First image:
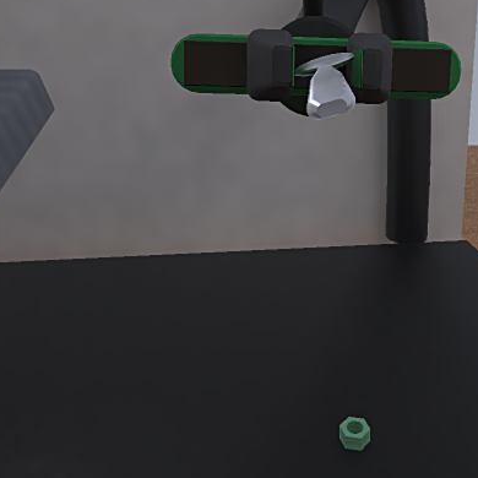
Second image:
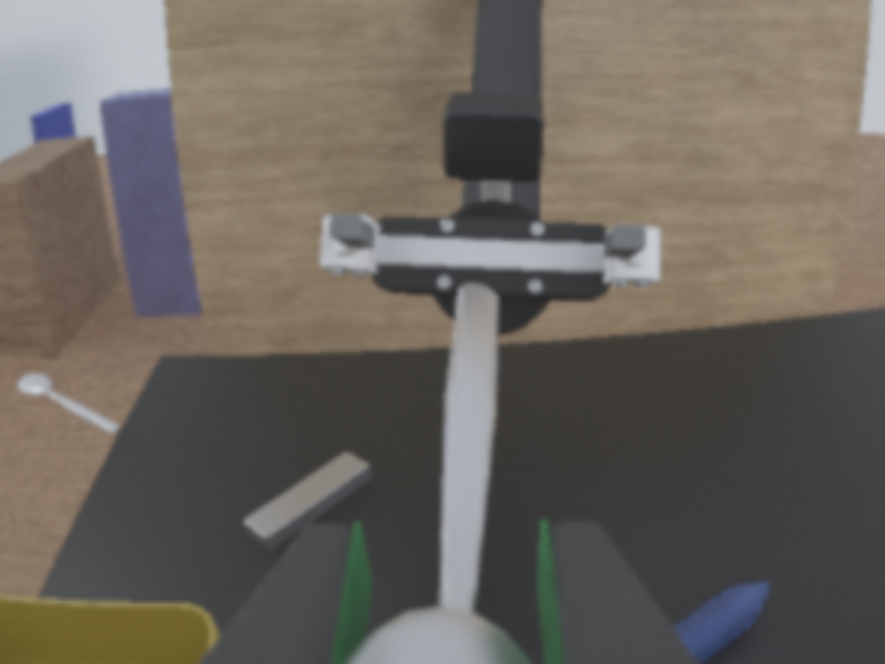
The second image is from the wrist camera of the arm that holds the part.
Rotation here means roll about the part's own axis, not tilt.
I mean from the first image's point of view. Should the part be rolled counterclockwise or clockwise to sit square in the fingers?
Clockwise
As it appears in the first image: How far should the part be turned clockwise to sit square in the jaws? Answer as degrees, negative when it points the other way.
18
